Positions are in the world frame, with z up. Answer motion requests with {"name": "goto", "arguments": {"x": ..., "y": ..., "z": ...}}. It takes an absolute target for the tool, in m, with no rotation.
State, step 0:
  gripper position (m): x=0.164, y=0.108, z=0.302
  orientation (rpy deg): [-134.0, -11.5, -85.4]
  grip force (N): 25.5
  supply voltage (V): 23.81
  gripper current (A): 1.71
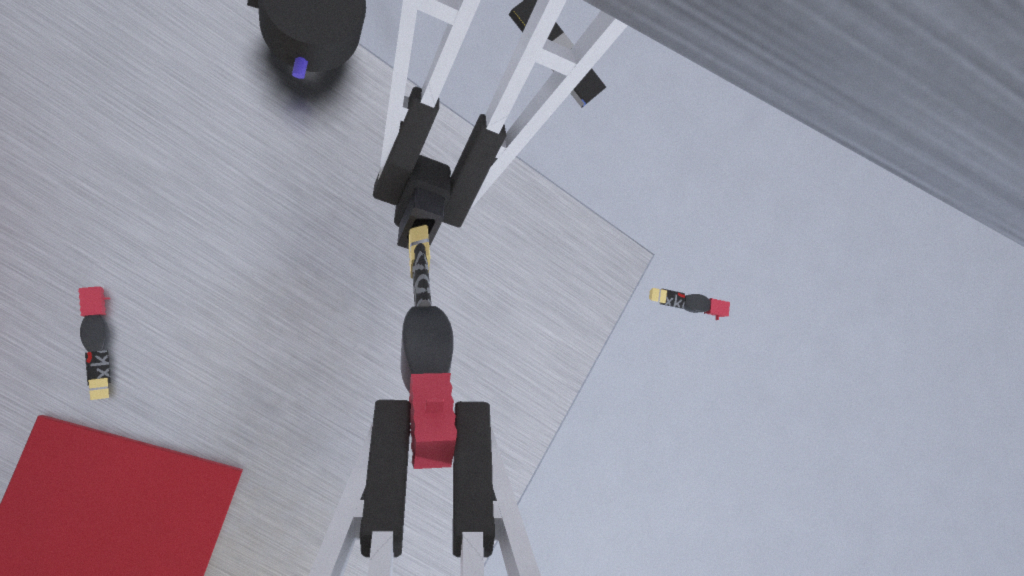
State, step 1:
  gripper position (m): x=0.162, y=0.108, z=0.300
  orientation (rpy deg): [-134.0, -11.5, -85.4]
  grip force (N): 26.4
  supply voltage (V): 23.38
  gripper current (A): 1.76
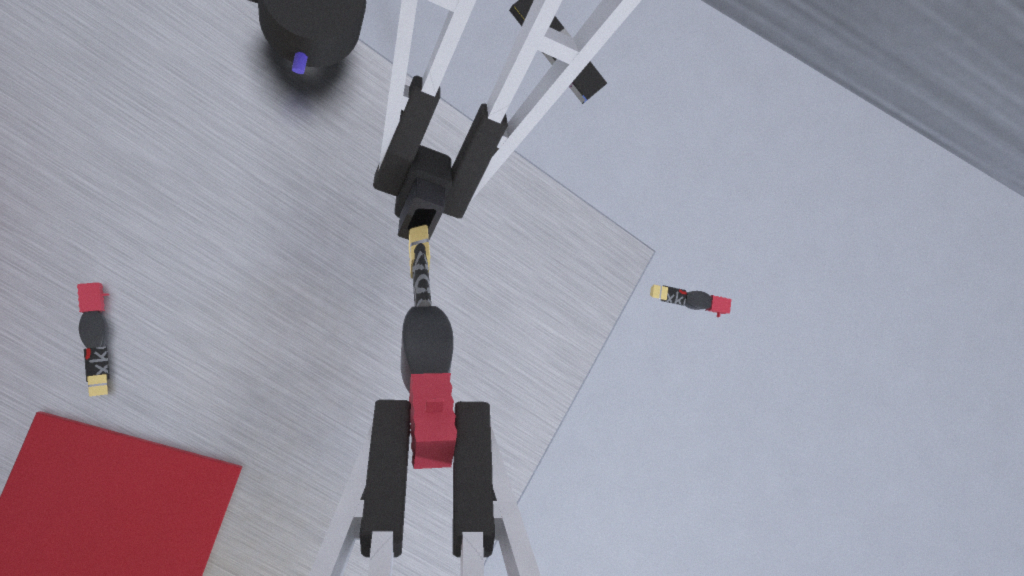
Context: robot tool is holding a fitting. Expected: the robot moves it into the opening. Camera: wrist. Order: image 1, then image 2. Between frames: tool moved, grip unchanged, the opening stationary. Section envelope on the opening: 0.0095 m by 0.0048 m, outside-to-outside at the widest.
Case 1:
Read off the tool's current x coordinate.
0.162 m
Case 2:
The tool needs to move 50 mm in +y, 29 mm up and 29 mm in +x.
{"name": "goto", "arguments": {"x": 0.191, "y": 0.158, "z": 0.329}}
